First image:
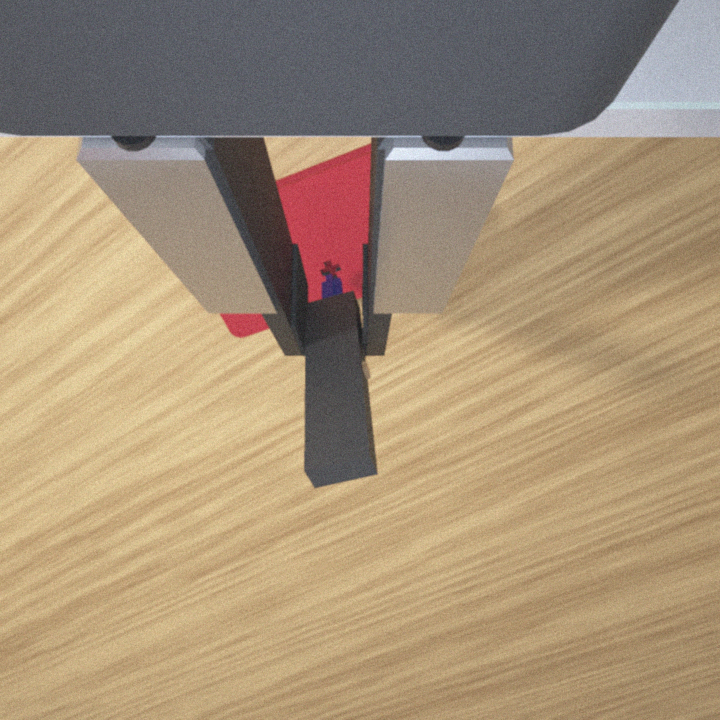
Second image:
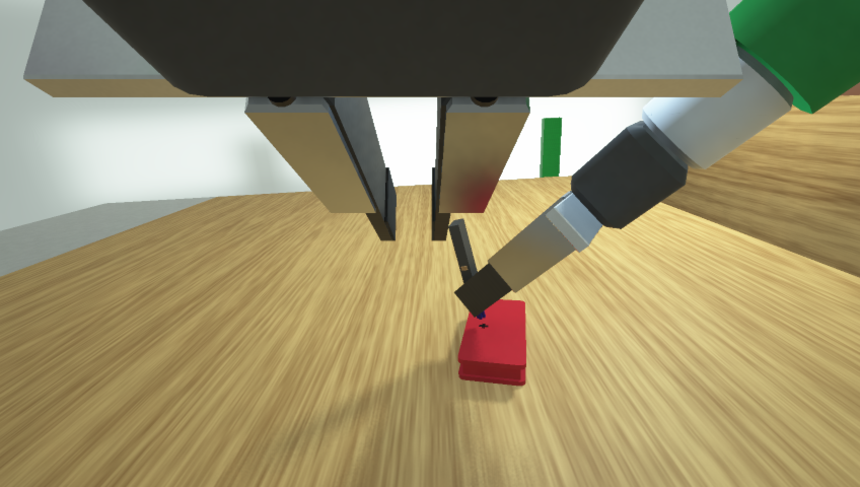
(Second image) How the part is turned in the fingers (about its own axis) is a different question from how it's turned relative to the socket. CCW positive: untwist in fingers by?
-16°
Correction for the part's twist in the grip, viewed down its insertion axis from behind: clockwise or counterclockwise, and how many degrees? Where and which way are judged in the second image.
Clockwise 16°
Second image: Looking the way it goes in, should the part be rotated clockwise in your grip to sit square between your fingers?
Yes
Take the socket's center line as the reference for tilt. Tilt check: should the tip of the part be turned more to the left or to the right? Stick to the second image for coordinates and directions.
left
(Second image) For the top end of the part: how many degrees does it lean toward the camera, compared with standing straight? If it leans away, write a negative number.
-2°
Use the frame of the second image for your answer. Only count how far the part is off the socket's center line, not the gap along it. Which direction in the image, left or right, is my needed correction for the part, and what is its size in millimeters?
Right, 1 mm
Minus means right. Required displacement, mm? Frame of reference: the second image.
-1 mm
